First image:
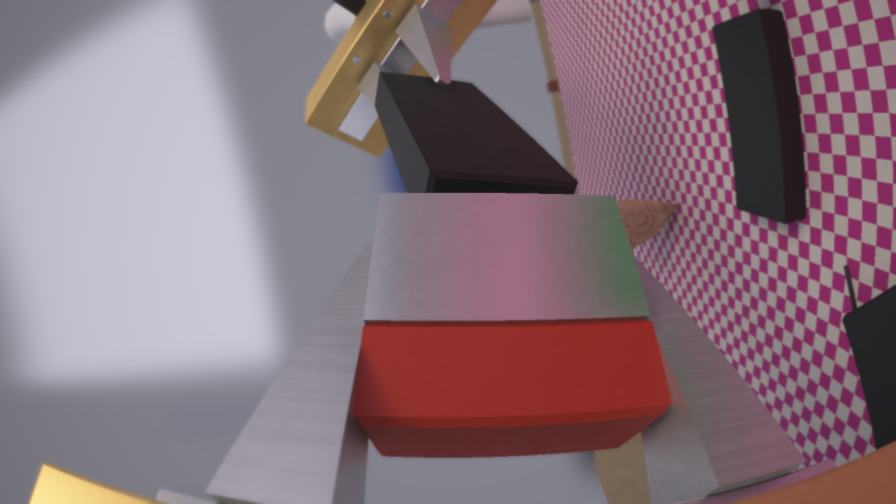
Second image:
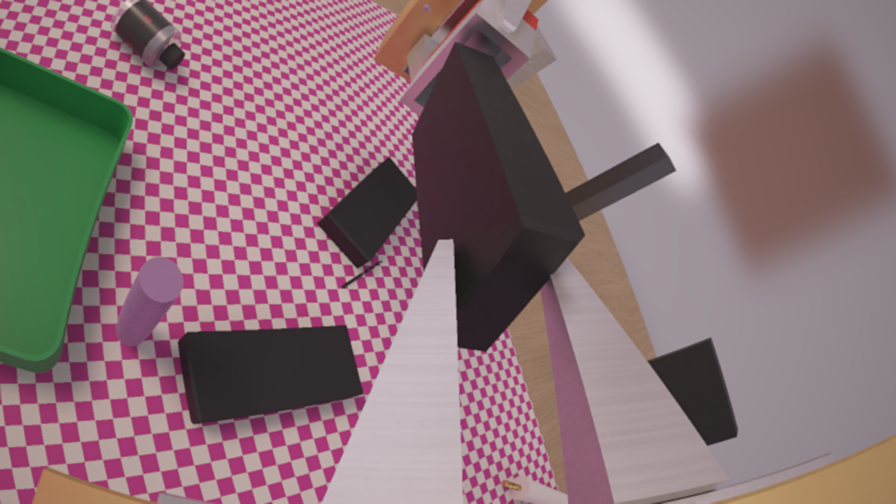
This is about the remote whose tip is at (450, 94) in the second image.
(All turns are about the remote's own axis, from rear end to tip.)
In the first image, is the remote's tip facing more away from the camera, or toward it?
toward
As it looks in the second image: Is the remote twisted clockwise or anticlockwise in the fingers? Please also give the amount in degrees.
clockwise, 24°
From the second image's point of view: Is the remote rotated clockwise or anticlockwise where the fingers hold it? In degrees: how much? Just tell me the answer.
clockwise, 24°
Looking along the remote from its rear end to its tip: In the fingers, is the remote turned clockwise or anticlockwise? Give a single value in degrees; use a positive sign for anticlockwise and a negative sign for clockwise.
-24
